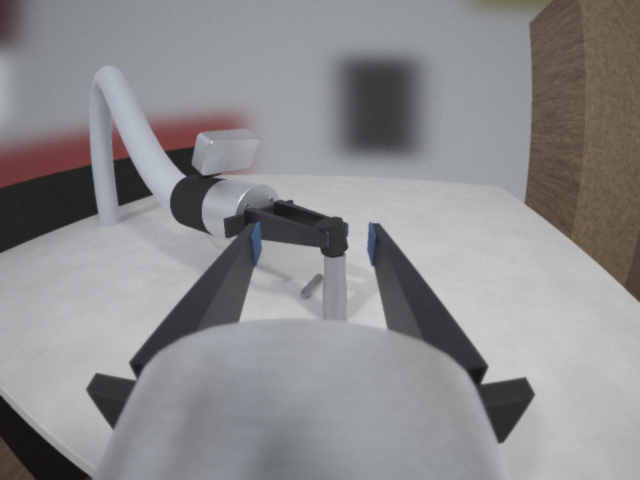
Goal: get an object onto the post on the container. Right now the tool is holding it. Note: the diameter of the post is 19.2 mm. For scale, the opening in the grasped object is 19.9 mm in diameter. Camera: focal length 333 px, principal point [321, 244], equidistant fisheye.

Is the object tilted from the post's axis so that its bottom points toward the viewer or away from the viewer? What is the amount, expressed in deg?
5 deg away
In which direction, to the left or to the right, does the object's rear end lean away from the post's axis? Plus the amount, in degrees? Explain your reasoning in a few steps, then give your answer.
Bottom at [334, 249]
20 mm back along its center line: [329, 228]
If it were straight, that would be at [334, 227]
The difference has a component of 4.7 px to the left
At about 1.18 px/mm, that's 4.7 / 1.18 = 4.0 mm
Its rear end leans asin(4.0 / 20) = 12° that way, so its bottom points to the right
=> 12 deg left
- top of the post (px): [334, 253]
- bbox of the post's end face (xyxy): [323, 249, 345, 257]
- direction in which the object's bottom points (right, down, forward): [0.22, 0.89, 0.41]
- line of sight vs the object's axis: 65 deg
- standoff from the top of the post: 3.8 mm
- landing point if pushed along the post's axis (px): [334, 253]
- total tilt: 13 deg
